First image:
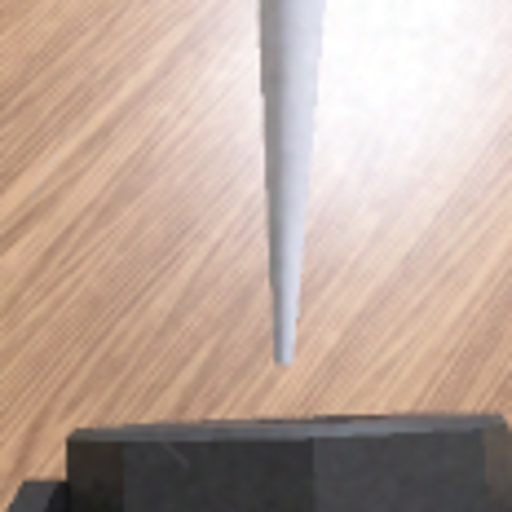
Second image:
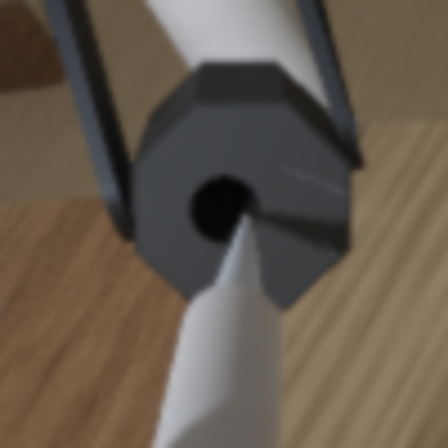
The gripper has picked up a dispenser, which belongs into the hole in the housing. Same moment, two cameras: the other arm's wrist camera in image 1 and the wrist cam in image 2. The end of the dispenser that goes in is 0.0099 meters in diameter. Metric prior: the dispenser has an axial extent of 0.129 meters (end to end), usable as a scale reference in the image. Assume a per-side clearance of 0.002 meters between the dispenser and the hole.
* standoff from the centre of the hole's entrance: 5.9 mm
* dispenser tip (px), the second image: (247, 221)
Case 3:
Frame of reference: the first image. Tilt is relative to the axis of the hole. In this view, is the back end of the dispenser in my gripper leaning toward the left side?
No
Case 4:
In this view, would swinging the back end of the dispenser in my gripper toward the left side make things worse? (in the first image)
No
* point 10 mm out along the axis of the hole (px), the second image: (224, 224)
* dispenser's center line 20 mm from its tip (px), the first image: (287, 177)
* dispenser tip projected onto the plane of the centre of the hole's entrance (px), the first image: (284, 420)
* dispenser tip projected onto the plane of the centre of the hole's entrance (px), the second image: (246, 213)
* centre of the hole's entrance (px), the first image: (322, 419)
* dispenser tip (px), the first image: (283, 364)
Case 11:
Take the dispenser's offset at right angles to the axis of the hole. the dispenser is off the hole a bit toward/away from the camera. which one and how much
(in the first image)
away, 1.9 mm
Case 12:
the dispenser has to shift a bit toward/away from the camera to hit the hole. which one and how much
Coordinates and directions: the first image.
toward, 1.9 mm
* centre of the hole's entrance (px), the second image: (224, 210)
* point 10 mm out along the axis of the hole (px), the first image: (319, 322)
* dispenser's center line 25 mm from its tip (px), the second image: (241, 263)
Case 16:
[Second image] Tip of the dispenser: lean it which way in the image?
Left
